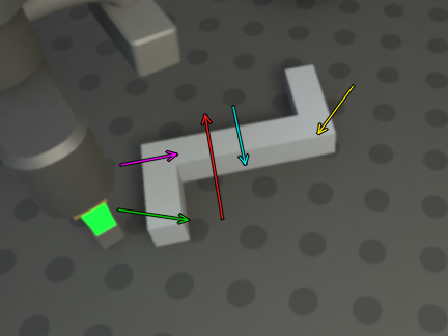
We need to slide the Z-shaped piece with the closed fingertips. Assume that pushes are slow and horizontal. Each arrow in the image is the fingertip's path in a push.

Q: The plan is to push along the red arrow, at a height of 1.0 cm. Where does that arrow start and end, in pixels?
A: From (222, 218) to (205, 115)

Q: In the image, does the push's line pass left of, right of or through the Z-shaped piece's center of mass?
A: Left of it

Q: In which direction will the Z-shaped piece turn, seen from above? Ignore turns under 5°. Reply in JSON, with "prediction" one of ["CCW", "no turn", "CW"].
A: {"prediction": "CW"}
